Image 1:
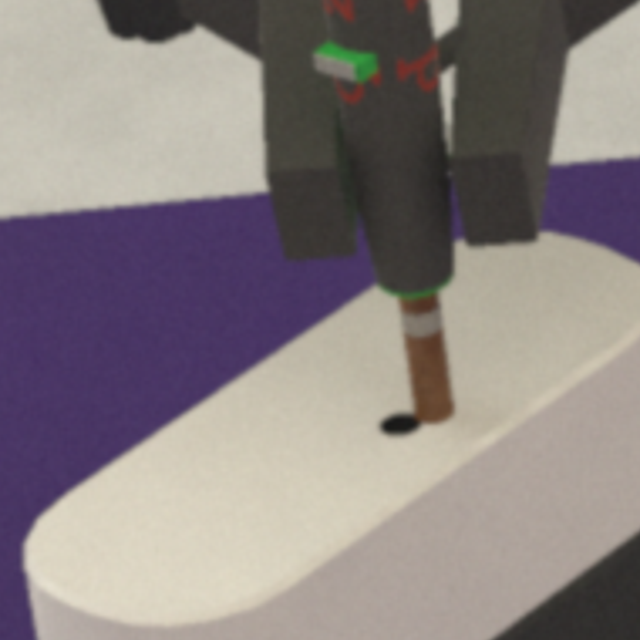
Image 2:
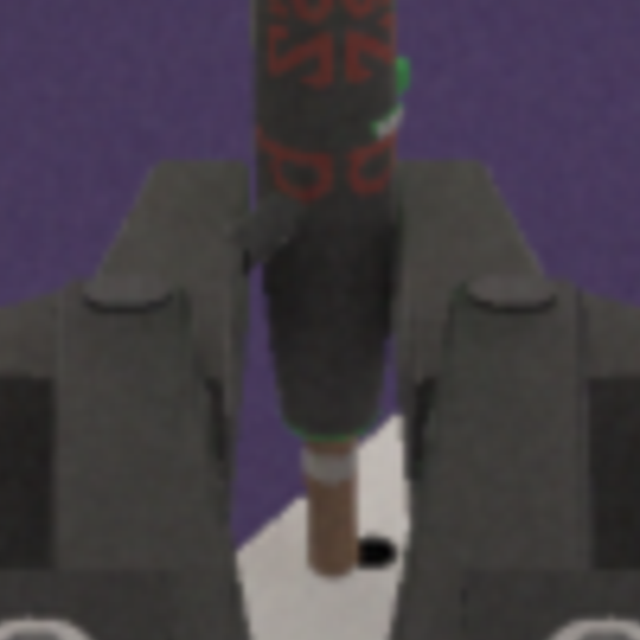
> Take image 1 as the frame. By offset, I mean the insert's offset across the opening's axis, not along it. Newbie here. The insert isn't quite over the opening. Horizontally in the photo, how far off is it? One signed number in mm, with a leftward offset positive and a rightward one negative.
-3.0 mm
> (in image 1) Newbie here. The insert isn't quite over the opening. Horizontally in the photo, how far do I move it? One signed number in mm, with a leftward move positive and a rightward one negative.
+3.0 mm
